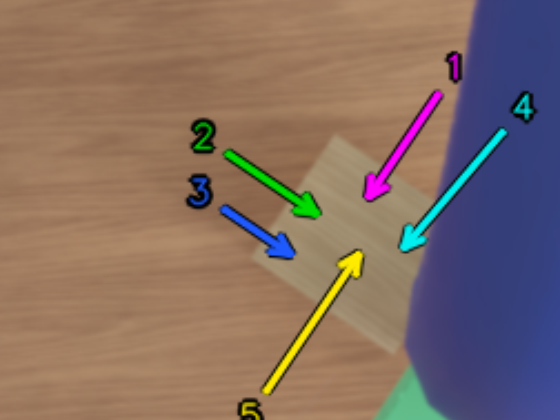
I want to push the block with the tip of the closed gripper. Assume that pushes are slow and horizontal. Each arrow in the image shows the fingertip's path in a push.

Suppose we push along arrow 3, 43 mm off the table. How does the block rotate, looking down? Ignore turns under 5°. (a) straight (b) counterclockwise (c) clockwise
b
